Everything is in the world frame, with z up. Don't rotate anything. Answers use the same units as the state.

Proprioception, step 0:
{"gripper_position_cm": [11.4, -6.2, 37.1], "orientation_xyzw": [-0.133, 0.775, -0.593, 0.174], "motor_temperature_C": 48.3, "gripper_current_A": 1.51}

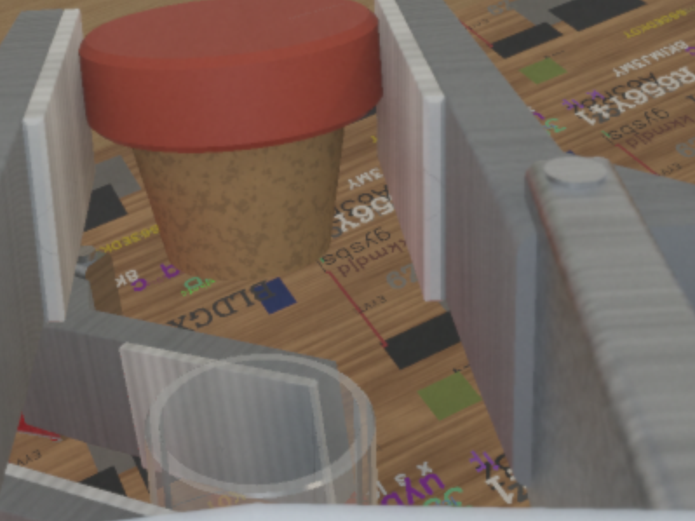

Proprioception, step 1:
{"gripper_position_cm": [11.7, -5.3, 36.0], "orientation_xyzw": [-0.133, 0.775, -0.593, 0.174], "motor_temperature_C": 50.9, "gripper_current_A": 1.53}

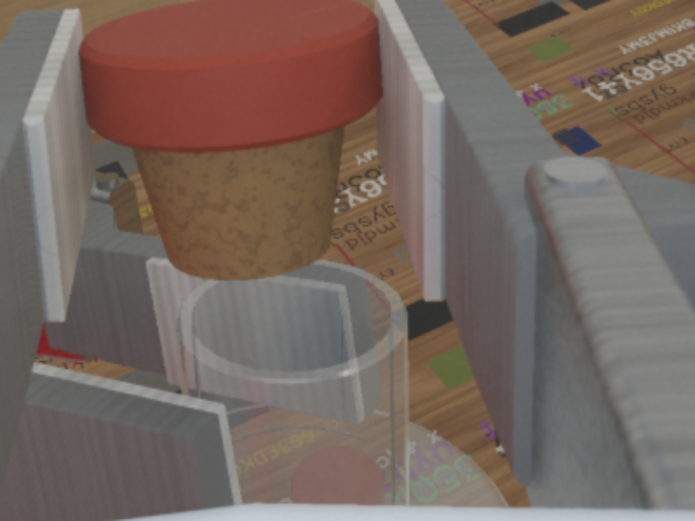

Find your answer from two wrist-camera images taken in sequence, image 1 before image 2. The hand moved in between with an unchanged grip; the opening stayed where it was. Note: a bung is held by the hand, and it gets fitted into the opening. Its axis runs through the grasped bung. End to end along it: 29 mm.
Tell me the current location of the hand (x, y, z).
[11.7, -5.3, 36.0]
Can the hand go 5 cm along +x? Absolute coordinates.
[16.7, -5.3, 36.0]
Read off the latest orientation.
[-0.133, 0.775, -0.593, 0.174]
